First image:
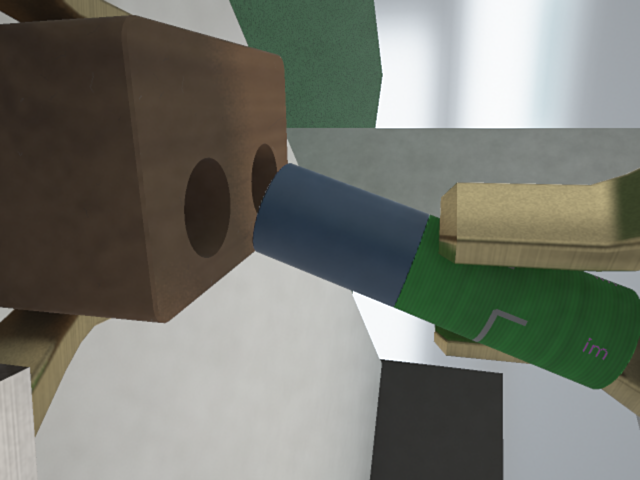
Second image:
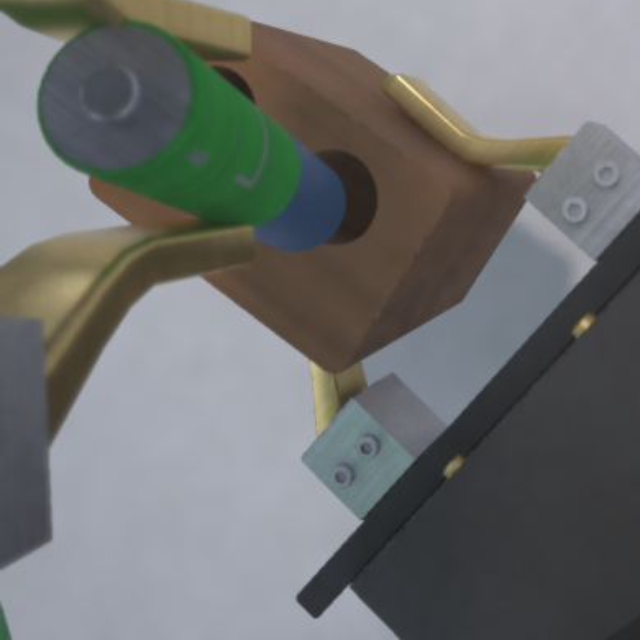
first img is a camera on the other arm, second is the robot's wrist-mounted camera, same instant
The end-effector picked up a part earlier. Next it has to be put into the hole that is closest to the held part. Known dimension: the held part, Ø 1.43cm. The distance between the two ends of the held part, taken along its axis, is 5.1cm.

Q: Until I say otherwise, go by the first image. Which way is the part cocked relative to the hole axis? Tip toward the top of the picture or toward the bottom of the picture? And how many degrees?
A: up, 19°

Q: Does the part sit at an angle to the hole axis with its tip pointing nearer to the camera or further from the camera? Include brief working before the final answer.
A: If it were straight, the part would be seen about 71° from end-on
It's seen about 74° from end-on
Its tail end leans 74 - 71 = 3° further from the camera, so its tip points nearer to the camera
Answer: nearer

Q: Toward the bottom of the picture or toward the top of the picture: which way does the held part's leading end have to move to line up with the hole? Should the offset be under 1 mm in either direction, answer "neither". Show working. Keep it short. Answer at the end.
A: Tip at [273, 207], hole at [209, 208]
Gap along the axis ≈ 10.4 mm
Pushed straight in, it lands at [209, 205]
Its miss has a component of 3.0 px toward the top of the picture
Scale that way ≈ 6.44 px/mm
Offset = 3.0 / 6.44 = 0.5 mm
Answer: neither
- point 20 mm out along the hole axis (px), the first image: [335, 212]
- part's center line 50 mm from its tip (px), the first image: [611, 338]
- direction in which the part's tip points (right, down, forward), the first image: [-0.92, -0.36, 0.16]
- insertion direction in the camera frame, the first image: [-0.97, -0.04, 0.23]
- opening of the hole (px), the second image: [333, 197]
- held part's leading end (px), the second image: [298, 204]
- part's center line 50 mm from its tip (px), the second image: [115, 96]
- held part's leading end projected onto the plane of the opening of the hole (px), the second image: [332, 200]
